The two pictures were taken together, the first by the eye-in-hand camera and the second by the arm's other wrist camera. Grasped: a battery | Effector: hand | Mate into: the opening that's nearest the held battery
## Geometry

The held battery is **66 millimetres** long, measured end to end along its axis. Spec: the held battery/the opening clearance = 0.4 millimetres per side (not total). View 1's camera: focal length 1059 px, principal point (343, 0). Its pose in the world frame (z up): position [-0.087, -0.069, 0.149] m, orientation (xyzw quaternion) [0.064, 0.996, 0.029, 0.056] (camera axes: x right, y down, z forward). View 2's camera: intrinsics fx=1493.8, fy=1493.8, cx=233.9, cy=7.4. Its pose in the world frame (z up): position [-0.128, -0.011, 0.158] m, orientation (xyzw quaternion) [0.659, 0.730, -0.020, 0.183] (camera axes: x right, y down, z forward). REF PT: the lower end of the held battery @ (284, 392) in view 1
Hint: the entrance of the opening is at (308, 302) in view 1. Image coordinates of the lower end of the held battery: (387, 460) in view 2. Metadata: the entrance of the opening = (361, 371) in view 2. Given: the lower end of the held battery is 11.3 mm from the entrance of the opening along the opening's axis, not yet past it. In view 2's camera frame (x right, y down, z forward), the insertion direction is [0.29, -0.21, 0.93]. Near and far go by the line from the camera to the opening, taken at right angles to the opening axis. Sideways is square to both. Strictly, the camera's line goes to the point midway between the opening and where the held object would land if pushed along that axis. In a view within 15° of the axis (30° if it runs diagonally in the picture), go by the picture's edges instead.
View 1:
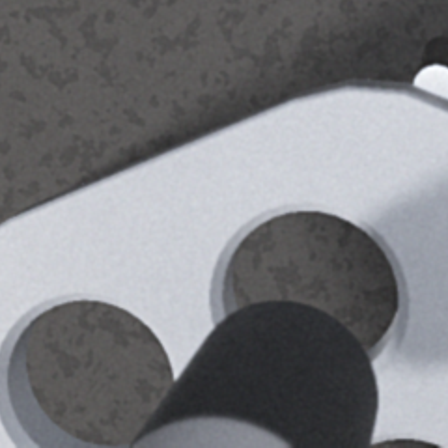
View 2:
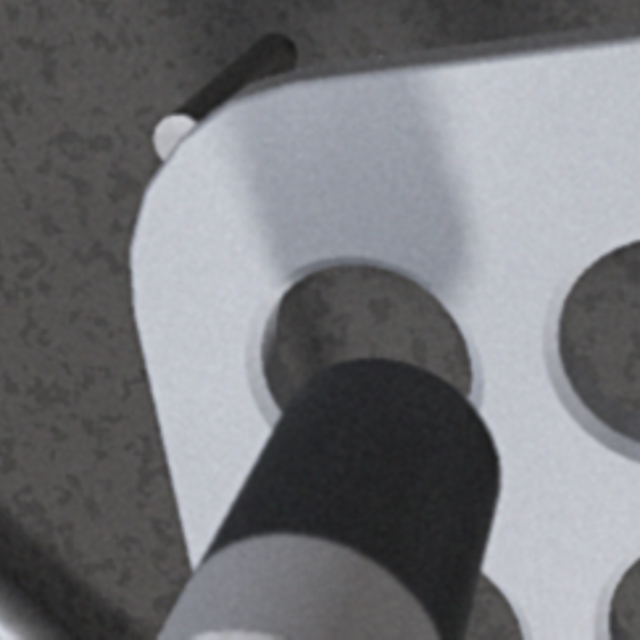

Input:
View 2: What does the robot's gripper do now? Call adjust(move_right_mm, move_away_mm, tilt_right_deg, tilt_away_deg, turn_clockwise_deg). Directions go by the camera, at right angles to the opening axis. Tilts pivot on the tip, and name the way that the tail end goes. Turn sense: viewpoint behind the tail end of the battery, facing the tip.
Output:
adjust(-4.9, 0.0, 0, -2, 0)
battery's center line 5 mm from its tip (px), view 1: (273, 416)
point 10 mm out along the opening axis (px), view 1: (293, 338)
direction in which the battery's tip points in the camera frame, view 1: [0.14, -0.06, 0.99]
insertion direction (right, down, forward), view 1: [0.11, -0.06, 0.99]
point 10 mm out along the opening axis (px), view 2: (335, 425)
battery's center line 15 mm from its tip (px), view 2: (344, 571)
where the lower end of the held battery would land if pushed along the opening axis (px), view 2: (413, 396)
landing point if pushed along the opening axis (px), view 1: (301, 346)
